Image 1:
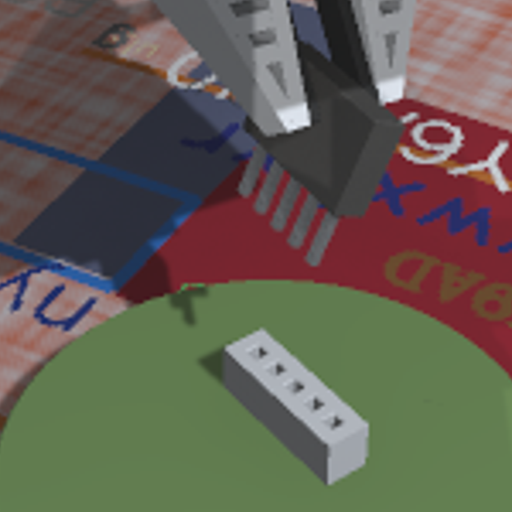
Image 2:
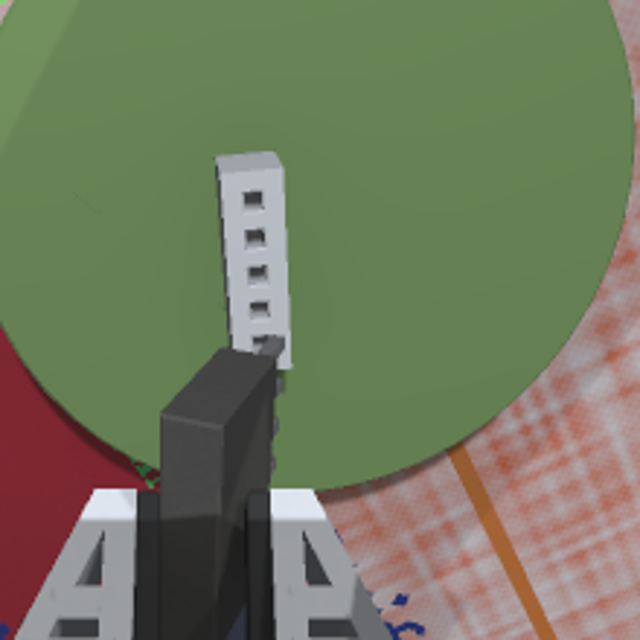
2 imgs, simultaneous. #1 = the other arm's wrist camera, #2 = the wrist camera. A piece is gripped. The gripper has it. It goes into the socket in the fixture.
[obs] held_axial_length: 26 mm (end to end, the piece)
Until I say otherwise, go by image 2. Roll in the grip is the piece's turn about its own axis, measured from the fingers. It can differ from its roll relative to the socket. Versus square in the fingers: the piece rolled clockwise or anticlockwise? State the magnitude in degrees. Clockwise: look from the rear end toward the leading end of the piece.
clockwise, 1°
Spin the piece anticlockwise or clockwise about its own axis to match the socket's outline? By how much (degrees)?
anticlockwise, 6°
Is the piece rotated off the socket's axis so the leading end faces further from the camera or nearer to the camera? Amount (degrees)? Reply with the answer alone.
further, 8°
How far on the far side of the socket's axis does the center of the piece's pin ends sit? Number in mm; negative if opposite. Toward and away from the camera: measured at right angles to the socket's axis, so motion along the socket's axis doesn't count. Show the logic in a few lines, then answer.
Image 2: leading end at [273, 422], socket at [257, 276]
Image 1: leading end at [276, 227], socket at [294, 385]
Let g be the gap along the axis, d the offset away from image 2's camera, and s the offset to the right in image 2
s ≈ -3.3 mm
In image 2 it looks 16.4 mm out along the axis: 0.35 g + 0.94 d + 0.03 s = 16.4
In image 1 it looks 24.7 mm out along the axis: 0.71 g + 0.44 d - 0.54 s = 24.7
Solving: g = 27.8 mm, d = 7.2 mm
Answer: +7.2
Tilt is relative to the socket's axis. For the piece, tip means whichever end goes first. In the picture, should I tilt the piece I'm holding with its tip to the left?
Yes
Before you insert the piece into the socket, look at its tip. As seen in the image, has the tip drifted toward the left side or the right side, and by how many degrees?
The right side, 24 degrees
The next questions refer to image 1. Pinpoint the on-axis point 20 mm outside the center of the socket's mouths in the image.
[297, 294]
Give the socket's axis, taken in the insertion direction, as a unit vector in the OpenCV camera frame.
[0.00, 0.64, 0.77]
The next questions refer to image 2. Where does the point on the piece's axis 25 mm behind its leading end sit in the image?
[193, 536]
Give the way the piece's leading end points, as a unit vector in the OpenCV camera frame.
[0.36, -0.47, 0.81]
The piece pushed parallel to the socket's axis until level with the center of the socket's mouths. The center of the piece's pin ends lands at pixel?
[248, 330]
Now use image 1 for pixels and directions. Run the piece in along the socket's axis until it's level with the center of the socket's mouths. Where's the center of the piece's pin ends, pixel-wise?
[274, 355]
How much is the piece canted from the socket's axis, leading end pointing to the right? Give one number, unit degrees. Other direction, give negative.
-20
